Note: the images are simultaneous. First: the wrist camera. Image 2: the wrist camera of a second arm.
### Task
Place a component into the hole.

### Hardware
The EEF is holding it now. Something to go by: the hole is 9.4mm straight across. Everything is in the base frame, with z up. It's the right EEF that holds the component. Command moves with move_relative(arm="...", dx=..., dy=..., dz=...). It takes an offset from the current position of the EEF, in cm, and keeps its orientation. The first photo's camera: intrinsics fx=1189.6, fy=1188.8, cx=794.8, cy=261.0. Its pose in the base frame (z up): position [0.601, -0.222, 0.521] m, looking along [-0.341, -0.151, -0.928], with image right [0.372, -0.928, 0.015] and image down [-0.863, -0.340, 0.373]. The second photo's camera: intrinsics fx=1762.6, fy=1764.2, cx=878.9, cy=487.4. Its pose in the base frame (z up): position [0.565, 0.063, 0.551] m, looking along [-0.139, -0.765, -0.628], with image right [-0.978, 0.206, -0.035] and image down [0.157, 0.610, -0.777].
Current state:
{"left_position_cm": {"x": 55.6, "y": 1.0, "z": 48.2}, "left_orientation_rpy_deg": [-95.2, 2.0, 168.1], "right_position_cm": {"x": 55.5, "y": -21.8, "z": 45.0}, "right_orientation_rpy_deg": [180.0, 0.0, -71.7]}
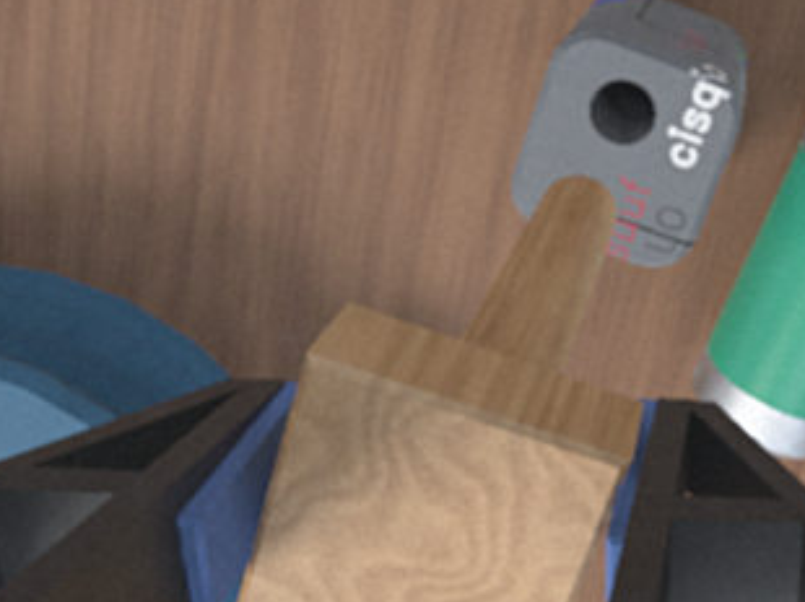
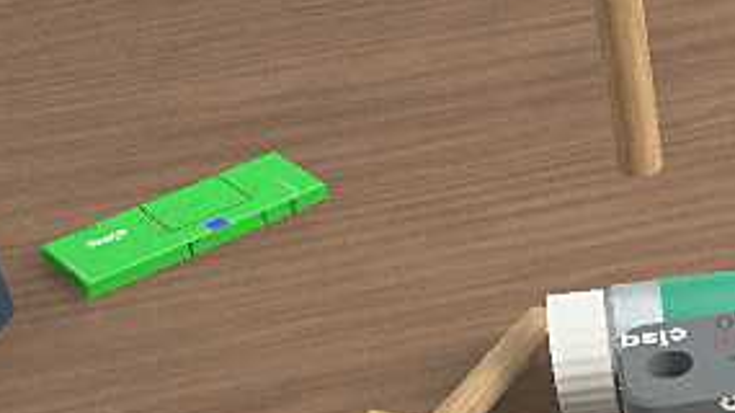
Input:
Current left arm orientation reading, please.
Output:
[-95.2, 2.0, 168.1]
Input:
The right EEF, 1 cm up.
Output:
move_relative(arm="right", dx=0.0, dy=0.0, dz=1.0)
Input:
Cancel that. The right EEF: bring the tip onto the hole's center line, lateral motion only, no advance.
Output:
move_relative(arm="right", dx=-0.1, dy=0.0, dz=0.0)
